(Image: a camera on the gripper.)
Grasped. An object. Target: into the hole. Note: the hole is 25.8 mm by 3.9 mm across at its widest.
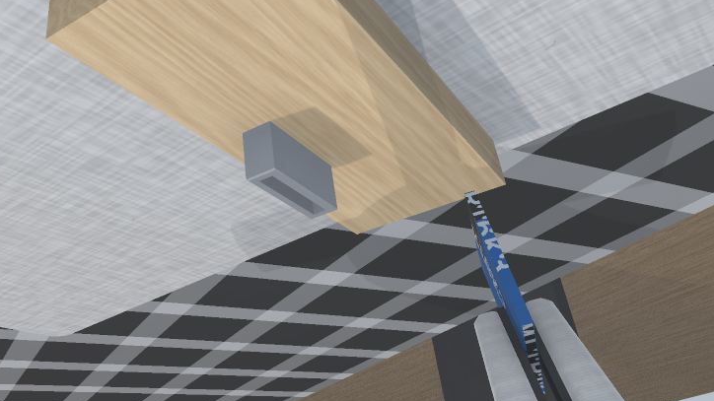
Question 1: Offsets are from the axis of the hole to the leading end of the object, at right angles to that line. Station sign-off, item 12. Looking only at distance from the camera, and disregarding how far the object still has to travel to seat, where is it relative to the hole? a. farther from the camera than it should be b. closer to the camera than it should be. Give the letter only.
b
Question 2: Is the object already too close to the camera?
Yes
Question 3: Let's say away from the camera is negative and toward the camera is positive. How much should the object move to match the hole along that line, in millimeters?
-16.4 mm
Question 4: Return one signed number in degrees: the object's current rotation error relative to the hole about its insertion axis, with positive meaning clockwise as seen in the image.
17
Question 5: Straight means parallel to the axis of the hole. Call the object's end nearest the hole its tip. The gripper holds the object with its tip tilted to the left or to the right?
The tip is tilted to the left.
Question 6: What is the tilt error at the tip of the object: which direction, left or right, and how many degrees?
Left, 4°
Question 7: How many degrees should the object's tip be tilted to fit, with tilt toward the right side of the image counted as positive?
4°
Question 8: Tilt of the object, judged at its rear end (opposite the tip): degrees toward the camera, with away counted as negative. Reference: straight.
19°
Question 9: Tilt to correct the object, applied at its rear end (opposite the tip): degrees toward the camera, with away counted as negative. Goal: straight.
-19°
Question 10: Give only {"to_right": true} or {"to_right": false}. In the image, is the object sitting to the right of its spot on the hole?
{"to_right": true}
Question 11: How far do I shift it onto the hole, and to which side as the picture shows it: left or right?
39.8 mm to the left
